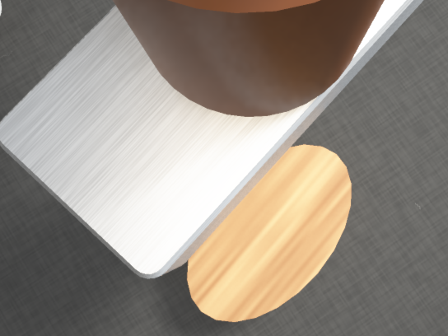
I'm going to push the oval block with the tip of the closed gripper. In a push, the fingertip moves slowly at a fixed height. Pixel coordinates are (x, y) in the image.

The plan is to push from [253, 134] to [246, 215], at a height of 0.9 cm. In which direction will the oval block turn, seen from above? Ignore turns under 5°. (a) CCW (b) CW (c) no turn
a

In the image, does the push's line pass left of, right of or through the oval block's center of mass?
Left of it
